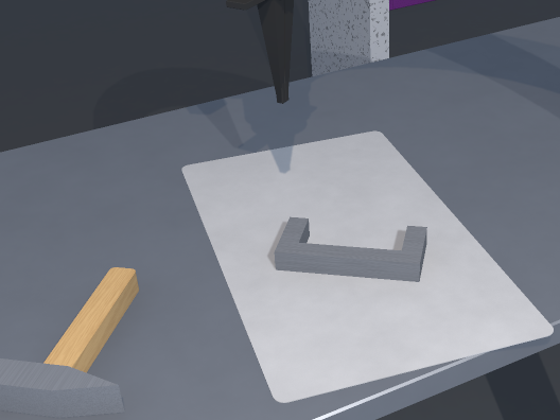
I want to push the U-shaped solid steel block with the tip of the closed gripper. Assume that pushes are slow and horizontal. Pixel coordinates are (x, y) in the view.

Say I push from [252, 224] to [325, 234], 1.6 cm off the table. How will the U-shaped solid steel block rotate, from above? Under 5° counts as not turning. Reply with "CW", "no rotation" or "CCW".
CW
